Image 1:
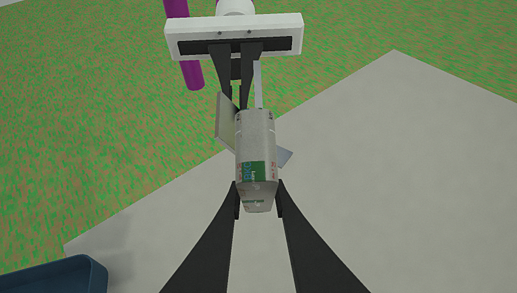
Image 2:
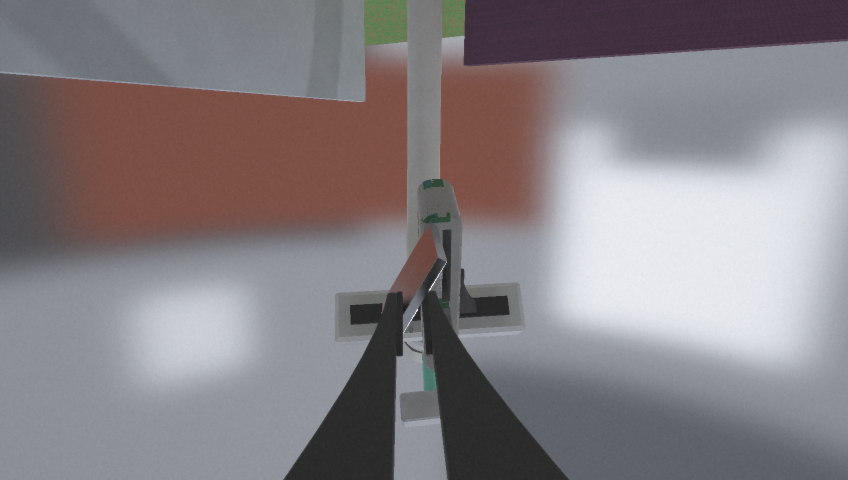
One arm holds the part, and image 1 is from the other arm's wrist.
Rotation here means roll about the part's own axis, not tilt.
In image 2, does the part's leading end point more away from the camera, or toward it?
Away
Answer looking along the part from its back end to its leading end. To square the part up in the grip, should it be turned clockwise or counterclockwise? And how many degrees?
Counterclockwise, 32°
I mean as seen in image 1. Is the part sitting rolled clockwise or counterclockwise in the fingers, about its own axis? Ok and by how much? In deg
Counterclockwise, 32°
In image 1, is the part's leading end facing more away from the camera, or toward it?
Toward
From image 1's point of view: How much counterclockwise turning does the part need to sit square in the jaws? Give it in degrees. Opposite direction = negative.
-32
